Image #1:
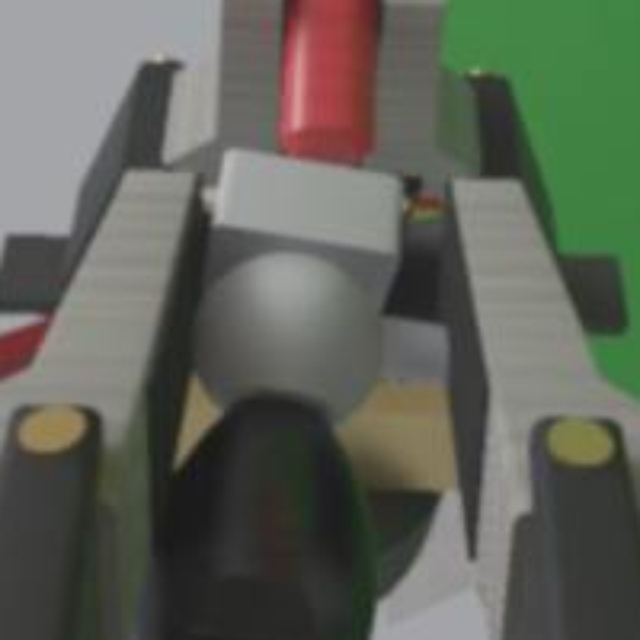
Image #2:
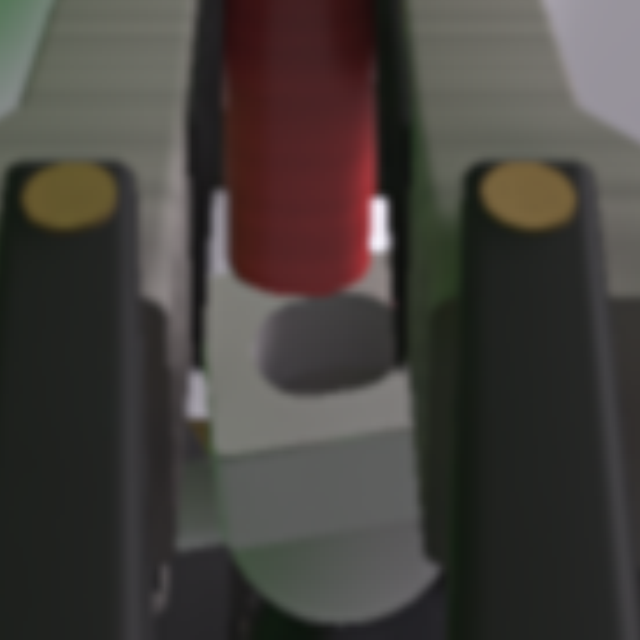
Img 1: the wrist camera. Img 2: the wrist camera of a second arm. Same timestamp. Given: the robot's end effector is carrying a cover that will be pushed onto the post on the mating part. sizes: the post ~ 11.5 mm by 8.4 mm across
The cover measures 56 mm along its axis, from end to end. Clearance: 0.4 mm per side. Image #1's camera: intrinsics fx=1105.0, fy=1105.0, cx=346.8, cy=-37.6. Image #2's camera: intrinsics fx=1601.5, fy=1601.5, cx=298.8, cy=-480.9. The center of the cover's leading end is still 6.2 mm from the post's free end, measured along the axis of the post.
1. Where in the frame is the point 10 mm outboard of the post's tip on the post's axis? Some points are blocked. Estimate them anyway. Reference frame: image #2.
(298, 381)

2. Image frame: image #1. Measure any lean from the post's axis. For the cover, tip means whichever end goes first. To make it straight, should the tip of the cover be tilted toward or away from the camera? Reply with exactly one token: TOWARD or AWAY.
TOWARD

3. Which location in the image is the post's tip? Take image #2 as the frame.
(298, 274)

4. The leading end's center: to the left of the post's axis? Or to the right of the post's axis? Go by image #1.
Left

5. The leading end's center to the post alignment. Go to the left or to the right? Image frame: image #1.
Right

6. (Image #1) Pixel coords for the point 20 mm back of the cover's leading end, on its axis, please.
(284, 368)

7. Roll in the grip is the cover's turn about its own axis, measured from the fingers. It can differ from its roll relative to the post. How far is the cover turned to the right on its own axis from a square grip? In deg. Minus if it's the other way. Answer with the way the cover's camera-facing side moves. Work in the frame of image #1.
8

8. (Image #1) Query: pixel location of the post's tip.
(328, 156)

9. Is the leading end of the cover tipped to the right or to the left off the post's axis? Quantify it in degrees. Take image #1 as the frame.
4° right

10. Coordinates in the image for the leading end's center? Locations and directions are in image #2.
(329, 342)

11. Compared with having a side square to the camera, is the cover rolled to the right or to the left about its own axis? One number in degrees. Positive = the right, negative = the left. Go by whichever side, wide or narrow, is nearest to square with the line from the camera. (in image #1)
4

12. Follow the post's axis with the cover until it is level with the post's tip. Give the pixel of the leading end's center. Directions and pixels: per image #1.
(307, 156)

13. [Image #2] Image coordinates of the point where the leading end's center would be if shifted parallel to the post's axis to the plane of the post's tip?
(330, 276)

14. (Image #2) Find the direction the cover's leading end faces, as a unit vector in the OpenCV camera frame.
[-0.07, -0.92, -0.39]

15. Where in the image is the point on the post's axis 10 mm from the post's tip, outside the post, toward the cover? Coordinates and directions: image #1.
(326, 235)

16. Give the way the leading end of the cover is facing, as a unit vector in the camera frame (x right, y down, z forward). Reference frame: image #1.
[0.08, -0.68, 0.73]

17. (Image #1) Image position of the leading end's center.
(305, 204)

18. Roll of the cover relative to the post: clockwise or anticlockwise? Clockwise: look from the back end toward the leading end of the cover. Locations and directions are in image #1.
Clockwise

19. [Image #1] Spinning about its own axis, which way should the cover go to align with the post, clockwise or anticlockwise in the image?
It should go anticlockwise.
